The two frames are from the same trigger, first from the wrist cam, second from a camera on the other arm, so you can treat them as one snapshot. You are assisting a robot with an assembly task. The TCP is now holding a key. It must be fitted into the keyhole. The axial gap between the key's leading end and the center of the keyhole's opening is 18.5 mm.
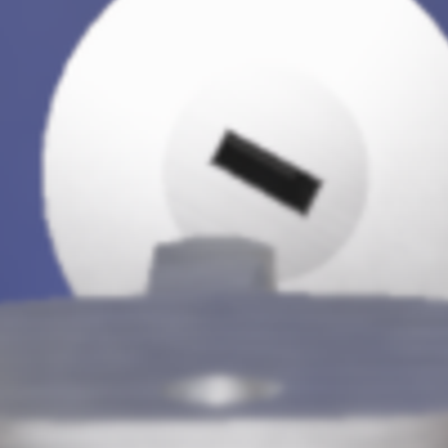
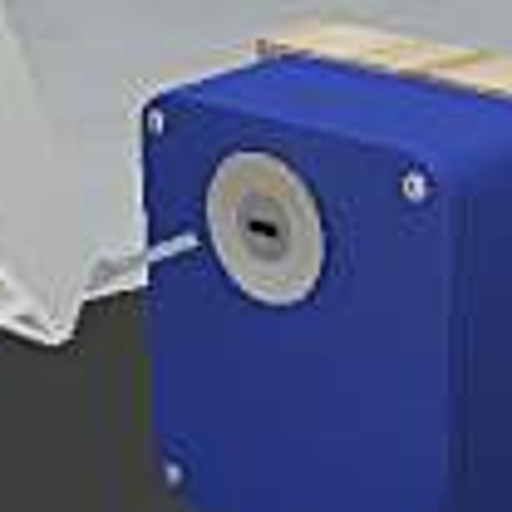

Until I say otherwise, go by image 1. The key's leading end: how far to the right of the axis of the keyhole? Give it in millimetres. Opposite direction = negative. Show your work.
Tip at (218, 257), keyhole at (265, 171)
Gap along the axis ≈ 18.5 mm
Pushed straight in, it lands at (217, 212)
Its miss has a component of 48.8 px to the left
Scale that way ≈ 16.92 px/mm
Offset = 48.8 / 16.92 = 2.9 mm
Answer: -2.9
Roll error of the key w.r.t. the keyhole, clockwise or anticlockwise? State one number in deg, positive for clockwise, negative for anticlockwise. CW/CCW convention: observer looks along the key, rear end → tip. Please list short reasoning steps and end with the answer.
Across its tip, its midline runs from (199, 257) to (236, 257)
Matched to the keyhole, that would run from (201, 248) to (234, 266)
So it's rolled about 29° anticlockwise
Answer: -29
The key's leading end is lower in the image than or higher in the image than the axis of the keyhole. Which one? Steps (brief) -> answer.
Tip at (218, 257), keyhole at (265, 171)
Gap along the axis ≈ 18.5 mm
Pushed straight in, it lands at (217, 212)
Its miss has a component of 41.2 px toward the bottom of the picture
Scale that way ≈ 17.83 px/mm
Offset = 41.2 / 17.83 = 2.3 mm
Answer: Lower
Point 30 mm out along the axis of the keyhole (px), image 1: (280, 239)
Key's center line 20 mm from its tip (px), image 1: (219, 324)
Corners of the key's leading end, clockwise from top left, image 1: (198, 235), (236, 234), (237, 279), (199, 280)
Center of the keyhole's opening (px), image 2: (263, 228)
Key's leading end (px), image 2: (191, 240)
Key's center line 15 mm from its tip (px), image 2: (123, 266)
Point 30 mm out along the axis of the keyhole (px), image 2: (134, 278)
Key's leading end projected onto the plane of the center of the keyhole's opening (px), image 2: (269, 210)
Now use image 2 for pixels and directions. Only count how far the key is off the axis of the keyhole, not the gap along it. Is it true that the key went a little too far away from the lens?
No
